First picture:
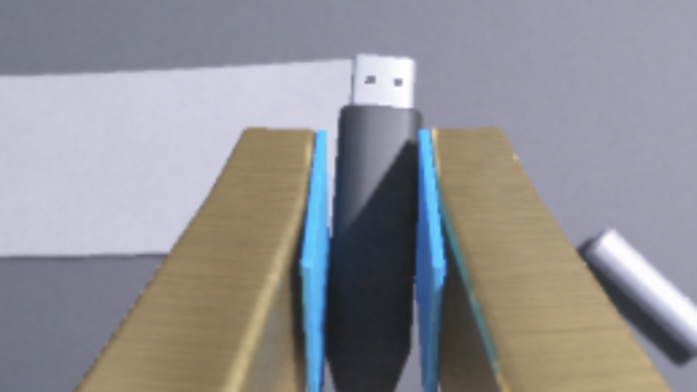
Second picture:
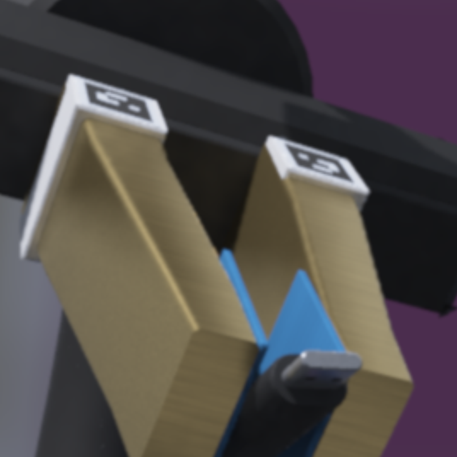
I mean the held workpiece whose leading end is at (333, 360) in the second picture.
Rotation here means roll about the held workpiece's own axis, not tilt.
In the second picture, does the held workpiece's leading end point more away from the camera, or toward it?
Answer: toward
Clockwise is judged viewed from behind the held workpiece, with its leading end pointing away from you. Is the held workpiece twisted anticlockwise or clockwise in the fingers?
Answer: clockwise
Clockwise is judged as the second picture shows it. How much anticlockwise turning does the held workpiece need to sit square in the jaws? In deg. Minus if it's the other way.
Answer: -9
